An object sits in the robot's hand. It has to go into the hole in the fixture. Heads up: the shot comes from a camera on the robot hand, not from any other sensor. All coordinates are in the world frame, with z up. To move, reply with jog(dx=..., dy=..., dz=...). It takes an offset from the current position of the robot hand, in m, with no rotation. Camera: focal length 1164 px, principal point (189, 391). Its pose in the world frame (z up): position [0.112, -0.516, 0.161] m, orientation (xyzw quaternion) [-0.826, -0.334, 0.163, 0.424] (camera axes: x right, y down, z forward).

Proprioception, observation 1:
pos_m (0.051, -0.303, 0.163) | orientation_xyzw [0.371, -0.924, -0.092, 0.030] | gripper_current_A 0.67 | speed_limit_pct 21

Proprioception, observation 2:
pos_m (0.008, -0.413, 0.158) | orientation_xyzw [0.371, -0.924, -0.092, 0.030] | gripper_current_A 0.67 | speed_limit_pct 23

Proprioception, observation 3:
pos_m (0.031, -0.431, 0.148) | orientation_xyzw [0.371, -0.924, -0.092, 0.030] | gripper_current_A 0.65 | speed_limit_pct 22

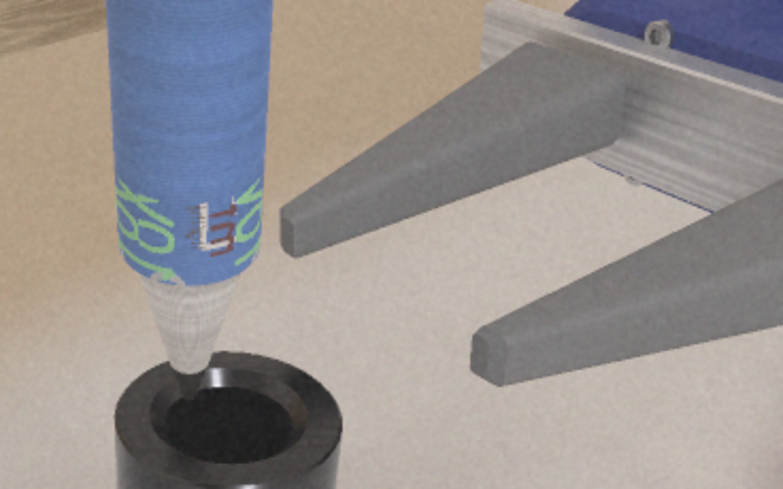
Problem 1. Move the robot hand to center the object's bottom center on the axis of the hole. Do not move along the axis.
jog(dx=0.005, dy=0.003, dz=0.000)

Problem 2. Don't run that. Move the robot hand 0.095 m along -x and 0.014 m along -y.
jog(dx=-0.095, dy=-0.014, dz=0.000)

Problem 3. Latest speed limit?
22%
